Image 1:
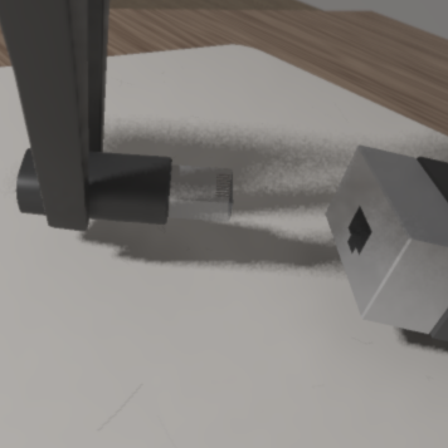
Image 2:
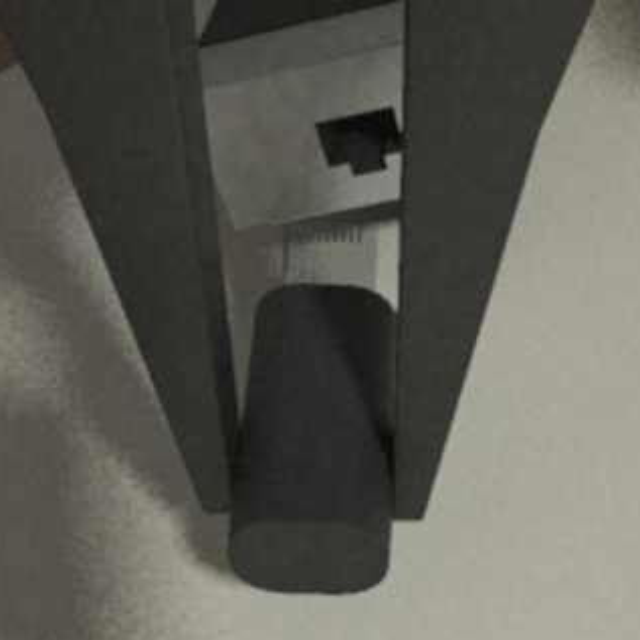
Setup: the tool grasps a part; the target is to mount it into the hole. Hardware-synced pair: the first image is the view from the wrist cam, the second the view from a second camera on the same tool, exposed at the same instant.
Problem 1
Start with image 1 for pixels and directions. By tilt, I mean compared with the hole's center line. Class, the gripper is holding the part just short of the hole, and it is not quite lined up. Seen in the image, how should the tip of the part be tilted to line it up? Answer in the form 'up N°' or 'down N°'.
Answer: down 9°
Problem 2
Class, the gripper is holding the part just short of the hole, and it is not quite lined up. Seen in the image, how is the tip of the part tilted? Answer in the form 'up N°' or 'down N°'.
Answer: up 9°
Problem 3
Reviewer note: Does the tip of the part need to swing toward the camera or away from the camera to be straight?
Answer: The tip needs to swing 5° away from the camera.
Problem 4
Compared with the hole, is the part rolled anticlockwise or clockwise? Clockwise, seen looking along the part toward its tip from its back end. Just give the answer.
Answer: clockwise
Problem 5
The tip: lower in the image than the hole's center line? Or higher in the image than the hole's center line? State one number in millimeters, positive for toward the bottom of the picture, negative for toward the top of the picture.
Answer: -1.4
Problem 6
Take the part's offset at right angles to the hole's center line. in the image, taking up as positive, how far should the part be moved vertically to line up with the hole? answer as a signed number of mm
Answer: -1.4 mm
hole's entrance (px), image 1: (359, 229)
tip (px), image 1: (231, 195)
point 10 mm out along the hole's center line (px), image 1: (320, 220)
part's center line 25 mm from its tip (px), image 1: (129, 187)
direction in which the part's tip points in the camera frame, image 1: [0.99, 0.08, -0.07]
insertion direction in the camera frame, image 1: [0.98, 0.22, 0.03]
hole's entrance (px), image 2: (360, 137)
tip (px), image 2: (333, 242)
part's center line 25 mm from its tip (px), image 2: (322, 381)
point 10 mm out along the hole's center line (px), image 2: (354, 168)
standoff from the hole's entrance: 32.9 mm
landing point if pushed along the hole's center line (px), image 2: (355, 129)
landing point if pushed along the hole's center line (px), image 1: (361, 224)
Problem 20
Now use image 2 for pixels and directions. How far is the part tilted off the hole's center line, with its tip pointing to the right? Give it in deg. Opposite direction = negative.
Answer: -4
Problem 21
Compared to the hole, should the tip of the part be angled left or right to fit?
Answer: Right.
